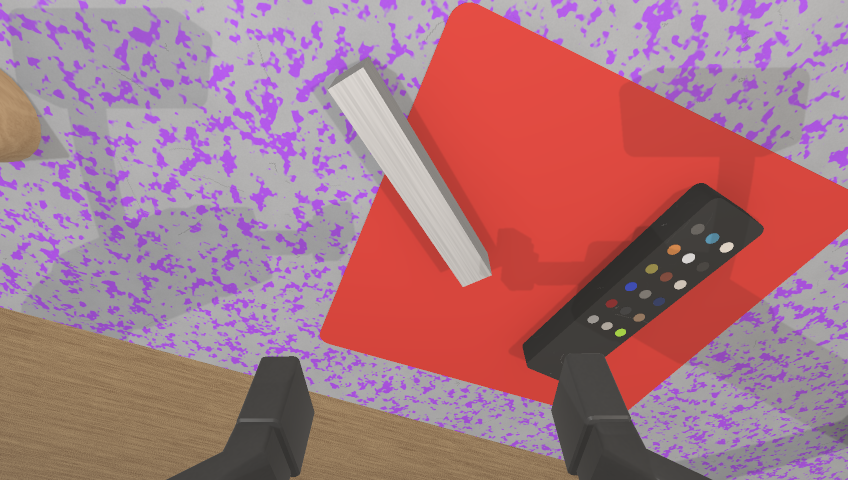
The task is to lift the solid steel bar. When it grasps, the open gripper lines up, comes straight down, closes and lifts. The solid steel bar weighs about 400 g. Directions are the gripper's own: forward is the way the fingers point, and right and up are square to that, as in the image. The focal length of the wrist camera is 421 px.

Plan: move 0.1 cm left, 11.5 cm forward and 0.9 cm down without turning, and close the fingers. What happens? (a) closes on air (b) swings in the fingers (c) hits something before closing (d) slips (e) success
a

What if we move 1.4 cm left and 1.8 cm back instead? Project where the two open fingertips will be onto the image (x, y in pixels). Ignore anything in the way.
(228, 456) and (516, 454)
